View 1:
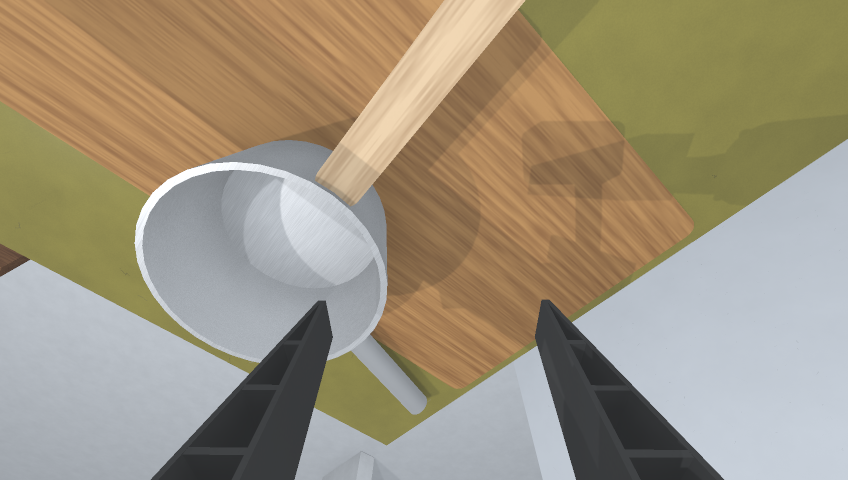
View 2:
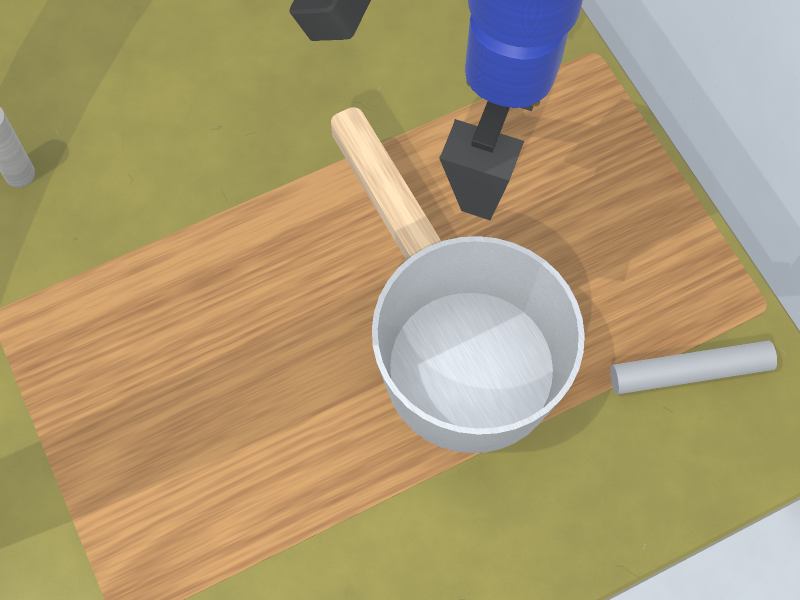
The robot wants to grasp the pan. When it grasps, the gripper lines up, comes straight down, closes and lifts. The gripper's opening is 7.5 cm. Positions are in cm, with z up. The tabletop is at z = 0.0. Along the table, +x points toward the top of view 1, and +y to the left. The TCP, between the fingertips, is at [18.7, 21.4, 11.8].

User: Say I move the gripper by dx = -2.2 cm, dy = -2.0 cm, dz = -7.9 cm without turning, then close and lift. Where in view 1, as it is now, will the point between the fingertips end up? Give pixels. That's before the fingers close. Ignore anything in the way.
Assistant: [466, 254]

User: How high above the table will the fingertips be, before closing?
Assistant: 4.0 cm

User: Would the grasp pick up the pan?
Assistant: No
